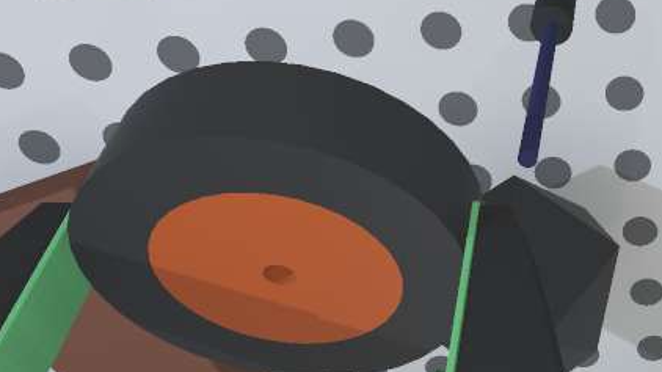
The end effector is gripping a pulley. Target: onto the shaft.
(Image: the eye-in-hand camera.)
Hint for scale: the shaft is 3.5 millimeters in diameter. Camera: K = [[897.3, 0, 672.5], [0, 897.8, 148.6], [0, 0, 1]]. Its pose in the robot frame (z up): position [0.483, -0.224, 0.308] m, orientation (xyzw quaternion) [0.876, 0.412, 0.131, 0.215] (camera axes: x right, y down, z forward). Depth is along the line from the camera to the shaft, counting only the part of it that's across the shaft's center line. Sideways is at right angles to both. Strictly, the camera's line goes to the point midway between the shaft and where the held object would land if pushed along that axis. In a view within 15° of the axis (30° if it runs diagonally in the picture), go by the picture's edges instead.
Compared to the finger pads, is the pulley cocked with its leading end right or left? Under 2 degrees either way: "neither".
neither
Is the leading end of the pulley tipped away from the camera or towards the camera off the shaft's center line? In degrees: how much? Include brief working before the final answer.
If it were straight, the pulley would be seen about 36° from end-on
It's seen about 50° from end-on
Its back end leans 50 - 36 = 14° away from the camera, so its leading end points towards the camera
So: 14 degrees towards
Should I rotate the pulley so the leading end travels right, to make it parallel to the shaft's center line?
yes
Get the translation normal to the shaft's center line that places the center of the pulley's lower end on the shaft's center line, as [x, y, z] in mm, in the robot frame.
[25.7, 15.4, 0.0]
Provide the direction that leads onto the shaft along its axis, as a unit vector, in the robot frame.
[0.00, 0.00, -1.00]
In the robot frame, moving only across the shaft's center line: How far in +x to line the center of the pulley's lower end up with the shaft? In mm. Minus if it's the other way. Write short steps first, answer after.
Move right ≈ 29.9 mm, along [0.89, 0.46, 0.00]
Move away from the camera ≈ -2.0 mm, along [0.46, -0.89, 0.00]
x: 29.9 × 0.89 + -2.0 × 0.46 = 25.7 mm
So: 25.7
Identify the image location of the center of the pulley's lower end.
(308, 194)
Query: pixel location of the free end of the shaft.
(527, 160)
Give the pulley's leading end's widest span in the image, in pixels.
375
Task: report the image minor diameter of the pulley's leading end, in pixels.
230
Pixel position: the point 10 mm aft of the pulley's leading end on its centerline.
(288, 248)
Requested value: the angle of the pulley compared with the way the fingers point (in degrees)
1
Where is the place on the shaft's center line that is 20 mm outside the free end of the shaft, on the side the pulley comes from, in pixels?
(515, 223)
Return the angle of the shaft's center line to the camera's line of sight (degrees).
30
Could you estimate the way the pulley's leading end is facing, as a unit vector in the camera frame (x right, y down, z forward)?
[-0.03, -0.69, 0.72]
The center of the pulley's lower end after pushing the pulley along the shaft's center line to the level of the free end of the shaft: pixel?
(355, 112)
